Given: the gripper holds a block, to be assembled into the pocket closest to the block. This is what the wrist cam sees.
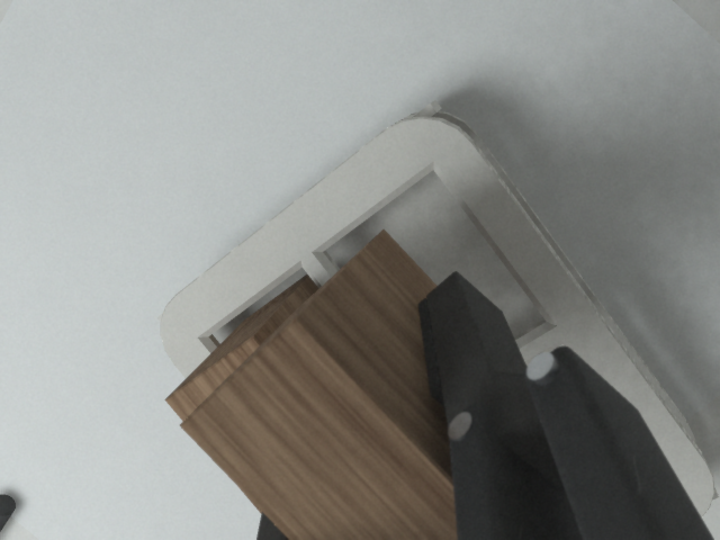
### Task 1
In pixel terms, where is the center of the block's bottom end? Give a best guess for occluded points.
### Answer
[401, 338]
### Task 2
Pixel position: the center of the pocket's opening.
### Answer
[431, 288]
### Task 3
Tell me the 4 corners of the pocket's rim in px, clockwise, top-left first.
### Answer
[320, 253], [432, 171], [546, 324], [430, 394]
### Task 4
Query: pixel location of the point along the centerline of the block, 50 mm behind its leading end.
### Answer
[341, 449]
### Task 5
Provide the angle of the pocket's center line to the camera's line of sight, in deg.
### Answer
19.9°
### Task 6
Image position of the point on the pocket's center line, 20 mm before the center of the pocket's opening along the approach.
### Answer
[423, 313]
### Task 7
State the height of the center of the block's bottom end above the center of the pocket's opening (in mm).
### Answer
29 mm
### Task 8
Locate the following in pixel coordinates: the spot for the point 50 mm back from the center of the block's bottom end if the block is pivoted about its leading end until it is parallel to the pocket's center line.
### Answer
[359, 450]
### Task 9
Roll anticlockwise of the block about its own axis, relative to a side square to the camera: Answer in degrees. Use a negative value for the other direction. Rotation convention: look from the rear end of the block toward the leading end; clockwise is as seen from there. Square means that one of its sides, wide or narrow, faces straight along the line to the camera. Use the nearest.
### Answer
-19.7
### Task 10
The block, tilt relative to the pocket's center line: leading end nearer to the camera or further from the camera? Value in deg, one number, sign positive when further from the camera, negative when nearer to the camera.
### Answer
-1.5
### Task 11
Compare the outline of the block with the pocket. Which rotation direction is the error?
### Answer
Counterclockwise
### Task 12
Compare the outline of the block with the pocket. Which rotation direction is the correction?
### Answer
Clockwise
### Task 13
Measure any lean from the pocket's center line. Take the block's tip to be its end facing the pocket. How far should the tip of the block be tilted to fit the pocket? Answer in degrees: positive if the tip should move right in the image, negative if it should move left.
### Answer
-3.6°
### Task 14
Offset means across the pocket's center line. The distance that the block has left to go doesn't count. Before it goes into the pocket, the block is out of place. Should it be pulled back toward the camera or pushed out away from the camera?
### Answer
Pulled back
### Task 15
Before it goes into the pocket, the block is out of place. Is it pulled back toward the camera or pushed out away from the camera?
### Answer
Pushed out
